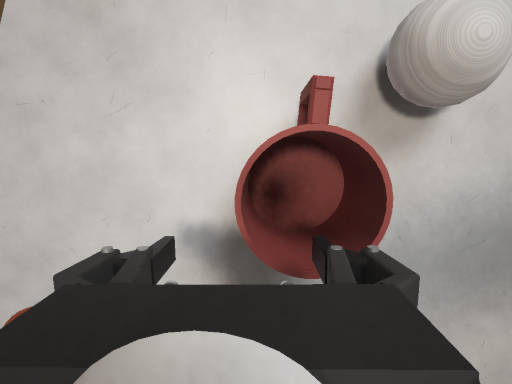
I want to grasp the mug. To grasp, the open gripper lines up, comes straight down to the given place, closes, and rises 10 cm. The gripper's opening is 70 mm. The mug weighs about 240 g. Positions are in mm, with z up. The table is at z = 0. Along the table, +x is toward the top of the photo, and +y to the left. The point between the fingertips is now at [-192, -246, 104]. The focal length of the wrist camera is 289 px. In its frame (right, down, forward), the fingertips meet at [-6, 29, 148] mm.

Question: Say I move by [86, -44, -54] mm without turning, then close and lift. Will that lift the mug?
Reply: Yes

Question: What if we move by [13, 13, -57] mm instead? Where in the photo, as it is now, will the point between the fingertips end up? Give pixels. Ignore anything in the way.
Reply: [230, 201]

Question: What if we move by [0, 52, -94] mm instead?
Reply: [188, 208]
